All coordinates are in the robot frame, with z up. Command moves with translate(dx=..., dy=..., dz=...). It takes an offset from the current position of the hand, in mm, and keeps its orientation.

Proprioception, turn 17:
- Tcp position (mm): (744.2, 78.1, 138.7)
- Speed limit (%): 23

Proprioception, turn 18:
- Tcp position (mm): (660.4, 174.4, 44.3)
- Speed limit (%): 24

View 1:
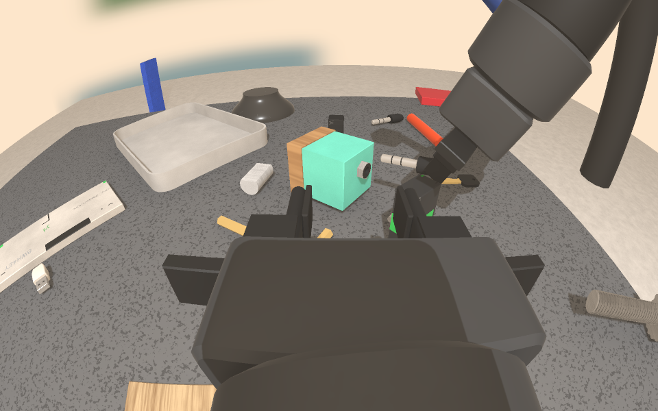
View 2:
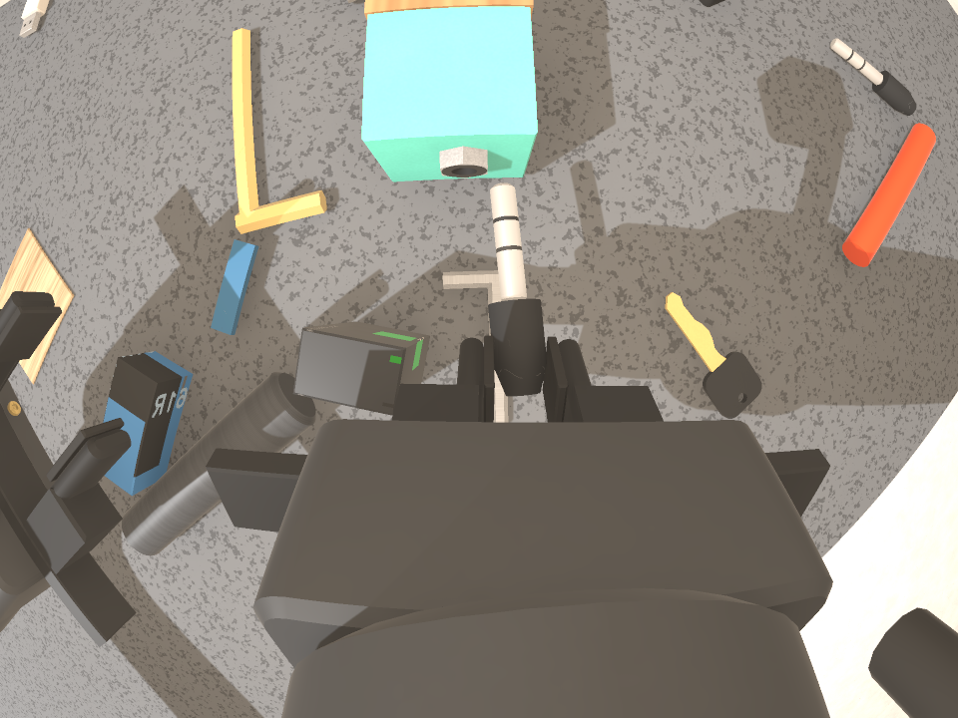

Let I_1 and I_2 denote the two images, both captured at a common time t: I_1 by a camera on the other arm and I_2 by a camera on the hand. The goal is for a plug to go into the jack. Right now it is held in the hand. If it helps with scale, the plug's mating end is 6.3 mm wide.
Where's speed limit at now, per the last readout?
24%

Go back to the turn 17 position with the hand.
translate(dx=83.8, dy=-96.3, dz=94.4)
